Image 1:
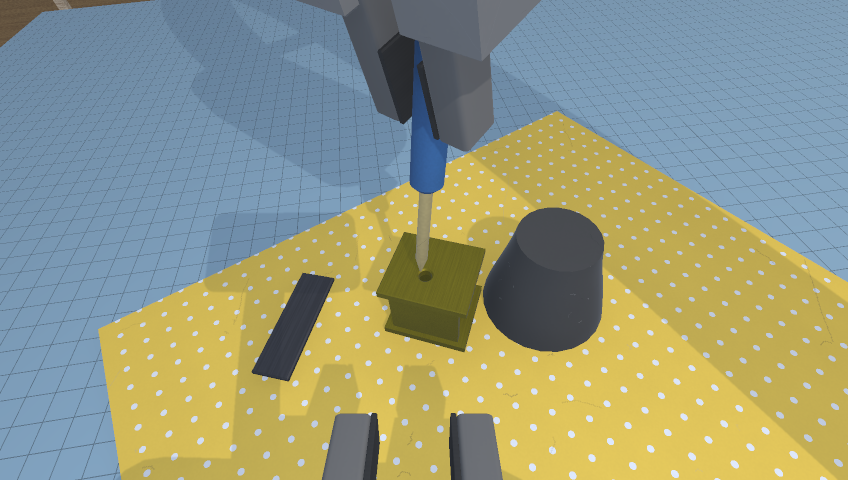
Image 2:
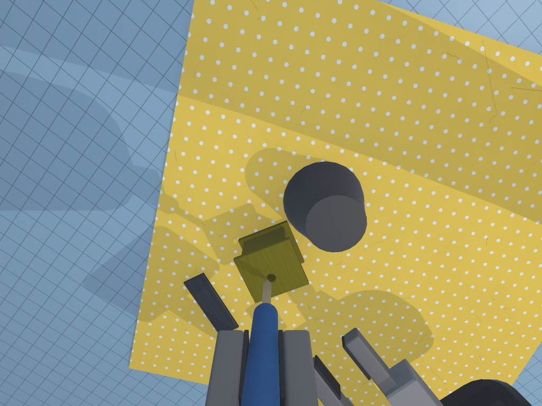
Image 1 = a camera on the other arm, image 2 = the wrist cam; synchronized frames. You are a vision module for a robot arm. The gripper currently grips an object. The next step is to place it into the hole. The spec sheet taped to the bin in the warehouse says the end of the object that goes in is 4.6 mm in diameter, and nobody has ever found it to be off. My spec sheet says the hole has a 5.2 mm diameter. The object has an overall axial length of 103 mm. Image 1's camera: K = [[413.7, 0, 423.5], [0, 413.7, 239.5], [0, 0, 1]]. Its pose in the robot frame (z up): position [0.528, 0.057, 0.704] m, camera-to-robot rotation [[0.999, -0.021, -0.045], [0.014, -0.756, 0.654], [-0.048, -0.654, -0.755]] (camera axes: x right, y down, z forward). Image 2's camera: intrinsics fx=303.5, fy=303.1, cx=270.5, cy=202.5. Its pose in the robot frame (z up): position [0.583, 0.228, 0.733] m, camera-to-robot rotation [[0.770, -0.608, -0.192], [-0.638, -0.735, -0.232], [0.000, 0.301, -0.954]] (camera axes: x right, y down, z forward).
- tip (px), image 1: (420,270)
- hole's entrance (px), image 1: (425,275)
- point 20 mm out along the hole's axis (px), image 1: (422,241)
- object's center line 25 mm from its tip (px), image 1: (424,220)
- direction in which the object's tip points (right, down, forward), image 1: [-0.05, 0.75, 0.66]
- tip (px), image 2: (267,280)
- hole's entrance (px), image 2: (271,278)
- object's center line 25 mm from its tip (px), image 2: (266,299)
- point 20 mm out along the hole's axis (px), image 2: (271,298)
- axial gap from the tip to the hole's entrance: 1 mm
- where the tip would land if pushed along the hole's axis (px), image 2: (267,278)
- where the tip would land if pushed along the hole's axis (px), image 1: (420,272)

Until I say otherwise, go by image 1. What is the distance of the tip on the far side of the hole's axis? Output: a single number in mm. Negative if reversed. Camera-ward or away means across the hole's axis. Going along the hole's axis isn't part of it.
1

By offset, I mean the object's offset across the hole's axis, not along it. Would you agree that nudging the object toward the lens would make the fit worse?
No

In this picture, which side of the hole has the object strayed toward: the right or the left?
It has strayed toward the left.

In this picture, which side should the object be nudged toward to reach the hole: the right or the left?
It should be nudged toward the right.

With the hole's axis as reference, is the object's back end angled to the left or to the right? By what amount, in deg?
6.4 degrees right

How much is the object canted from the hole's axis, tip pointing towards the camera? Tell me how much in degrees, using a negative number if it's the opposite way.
7.4
